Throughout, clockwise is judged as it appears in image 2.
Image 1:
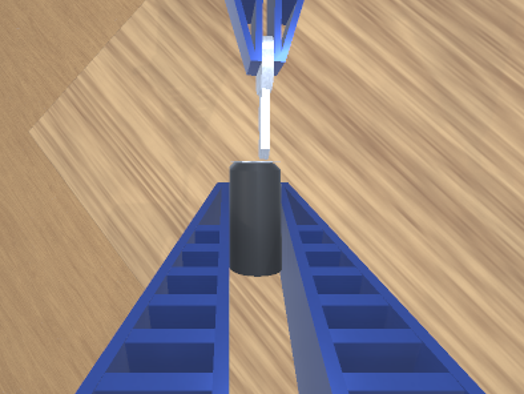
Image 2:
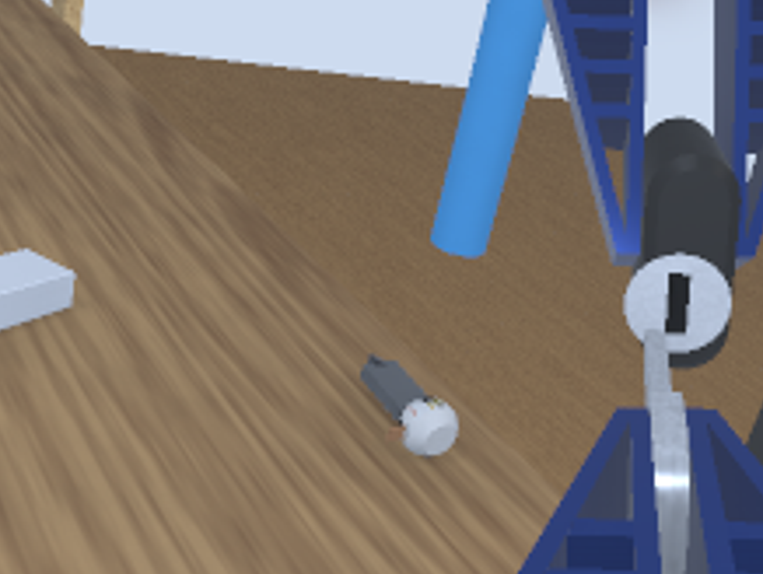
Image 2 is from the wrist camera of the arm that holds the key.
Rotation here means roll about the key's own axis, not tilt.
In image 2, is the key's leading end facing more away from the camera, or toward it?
away

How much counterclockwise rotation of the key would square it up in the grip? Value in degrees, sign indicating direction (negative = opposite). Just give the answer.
0
